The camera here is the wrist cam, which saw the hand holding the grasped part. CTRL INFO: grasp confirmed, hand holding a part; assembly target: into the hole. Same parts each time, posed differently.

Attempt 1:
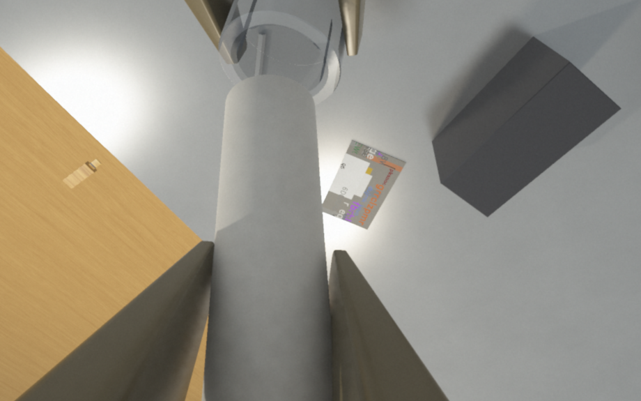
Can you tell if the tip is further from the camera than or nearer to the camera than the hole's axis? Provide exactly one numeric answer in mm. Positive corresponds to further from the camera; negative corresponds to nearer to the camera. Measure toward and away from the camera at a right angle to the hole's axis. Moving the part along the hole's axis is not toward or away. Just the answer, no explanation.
5.8
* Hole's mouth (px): (279, 67)
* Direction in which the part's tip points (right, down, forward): [-0.07, -0.86, 0.51]
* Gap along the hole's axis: 14.4 mm

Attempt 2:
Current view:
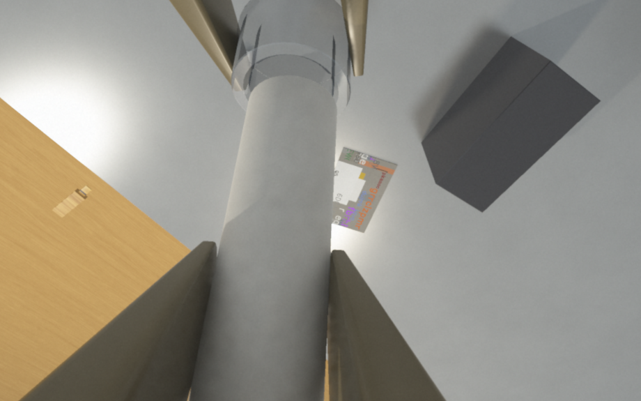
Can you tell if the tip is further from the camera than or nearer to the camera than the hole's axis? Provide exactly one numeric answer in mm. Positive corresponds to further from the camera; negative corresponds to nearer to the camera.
-2.2
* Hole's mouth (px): (291, 92)
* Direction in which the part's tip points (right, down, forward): [0.05, -0.86, 0.51]
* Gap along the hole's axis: 10.0 mm

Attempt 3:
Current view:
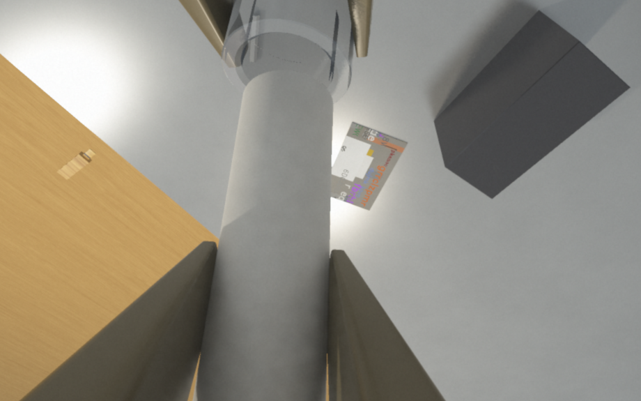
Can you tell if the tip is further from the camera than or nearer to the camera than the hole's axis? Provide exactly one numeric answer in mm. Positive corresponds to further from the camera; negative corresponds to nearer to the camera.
6.3
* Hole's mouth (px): (286, 73)
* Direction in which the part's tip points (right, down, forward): [0.03, -0.88, 0.47]
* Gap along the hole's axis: 7.4 mm

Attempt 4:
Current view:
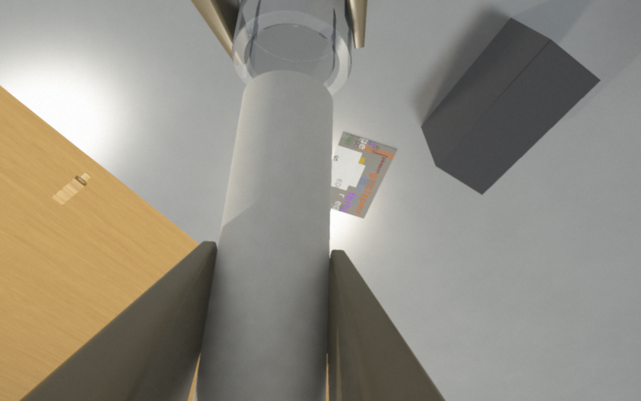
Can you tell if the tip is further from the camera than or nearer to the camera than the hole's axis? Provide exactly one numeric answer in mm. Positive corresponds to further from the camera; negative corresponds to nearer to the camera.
0.0
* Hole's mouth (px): (292, 64)
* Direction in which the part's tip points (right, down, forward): [0.03, -0.88, 0.47]
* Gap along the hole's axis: 18.9 mm

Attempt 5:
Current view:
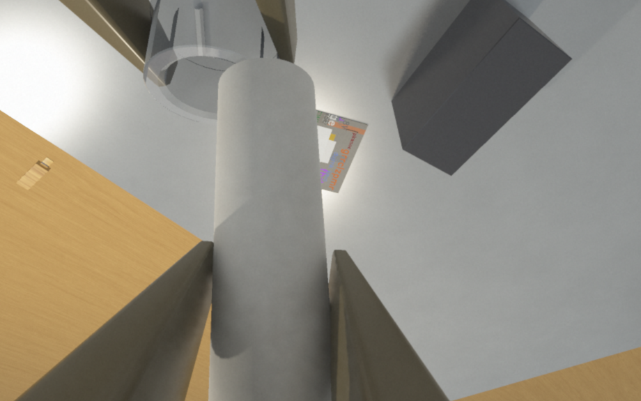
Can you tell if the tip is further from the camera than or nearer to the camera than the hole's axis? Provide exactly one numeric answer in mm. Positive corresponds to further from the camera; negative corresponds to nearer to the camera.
-7.5
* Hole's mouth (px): (213, 92)
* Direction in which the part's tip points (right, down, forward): [-0.07, -0.93, 0.35]
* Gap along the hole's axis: 1.8 mm

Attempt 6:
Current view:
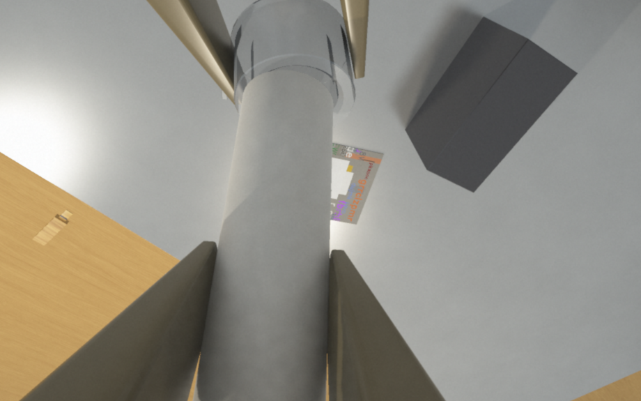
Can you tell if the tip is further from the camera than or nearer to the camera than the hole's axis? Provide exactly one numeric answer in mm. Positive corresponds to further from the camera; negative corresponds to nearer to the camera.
-4.9
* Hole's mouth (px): (295, 102)
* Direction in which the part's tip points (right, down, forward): [0.03, -0.88, 0.47]
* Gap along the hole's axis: 5.1 mm

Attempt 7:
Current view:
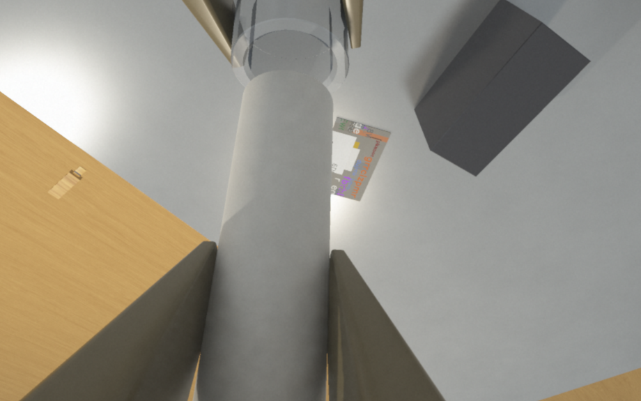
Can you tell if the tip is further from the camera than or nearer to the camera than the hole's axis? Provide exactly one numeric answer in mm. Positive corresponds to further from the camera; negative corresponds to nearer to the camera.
-3.2
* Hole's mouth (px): (290, 67)
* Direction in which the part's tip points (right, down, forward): [0.03, -0.88, 0.47]
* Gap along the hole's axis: 19.3 mm

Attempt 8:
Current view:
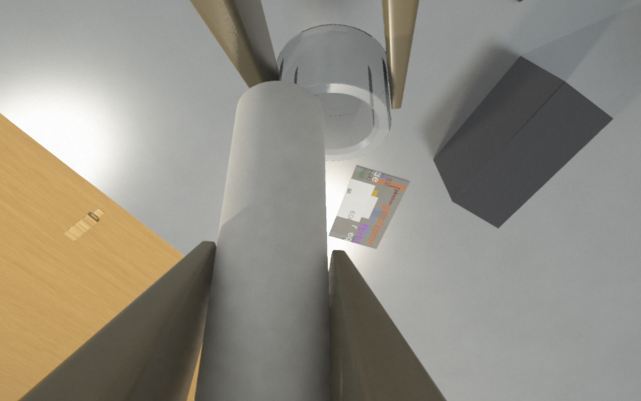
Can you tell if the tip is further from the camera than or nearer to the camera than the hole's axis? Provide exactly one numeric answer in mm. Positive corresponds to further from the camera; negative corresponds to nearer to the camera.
-6.4
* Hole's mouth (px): (333, 127)
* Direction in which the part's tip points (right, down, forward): [-0.03, -0.83, 0.56]
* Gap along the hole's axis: 1.7 mm
